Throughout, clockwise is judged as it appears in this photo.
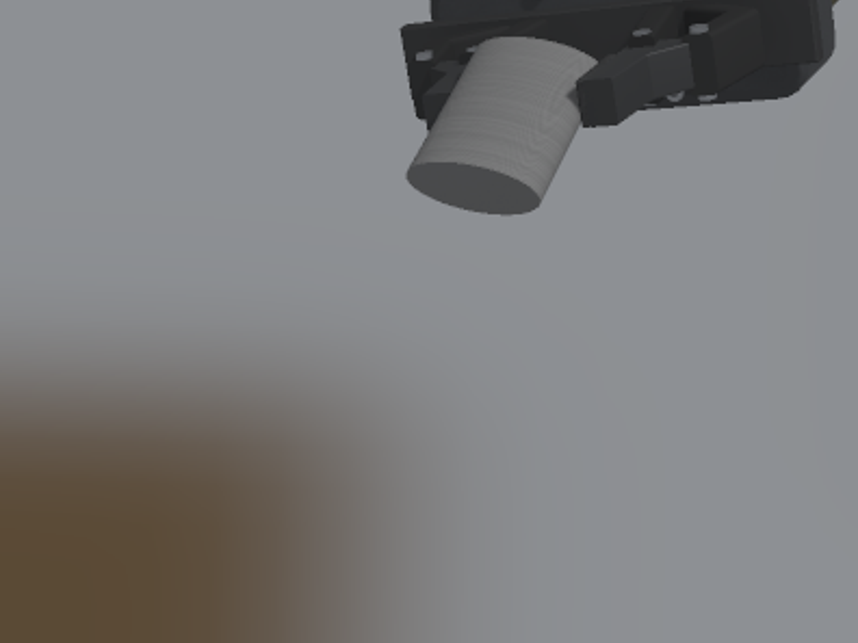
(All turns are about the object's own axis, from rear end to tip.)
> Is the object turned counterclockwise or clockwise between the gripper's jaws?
clockwise
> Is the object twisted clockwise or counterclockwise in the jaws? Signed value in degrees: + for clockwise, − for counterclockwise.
18
